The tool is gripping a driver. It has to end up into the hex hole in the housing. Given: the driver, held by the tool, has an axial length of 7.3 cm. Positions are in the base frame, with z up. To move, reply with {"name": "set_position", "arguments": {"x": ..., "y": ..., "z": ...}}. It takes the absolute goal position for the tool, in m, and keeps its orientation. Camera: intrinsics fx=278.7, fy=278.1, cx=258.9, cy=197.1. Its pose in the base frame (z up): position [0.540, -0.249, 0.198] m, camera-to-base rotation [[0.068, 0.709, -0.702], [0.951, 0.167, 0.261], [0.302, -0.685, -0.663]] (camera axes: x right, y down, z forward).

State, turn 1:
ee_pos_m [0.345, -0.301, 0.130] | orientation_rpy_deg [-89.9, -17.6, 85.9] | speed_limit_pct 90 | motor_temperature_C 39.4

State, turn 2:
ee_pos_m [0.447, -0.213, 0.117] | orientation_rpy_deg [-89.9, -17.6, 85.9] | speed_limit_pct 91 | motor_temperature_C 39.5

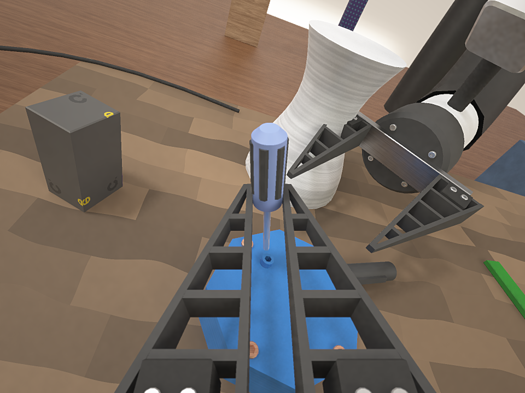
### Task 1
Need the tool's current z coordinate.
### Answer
0.117
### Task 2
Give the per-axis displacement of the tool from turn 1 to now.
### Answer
[0.102, 0.088, -0.013]
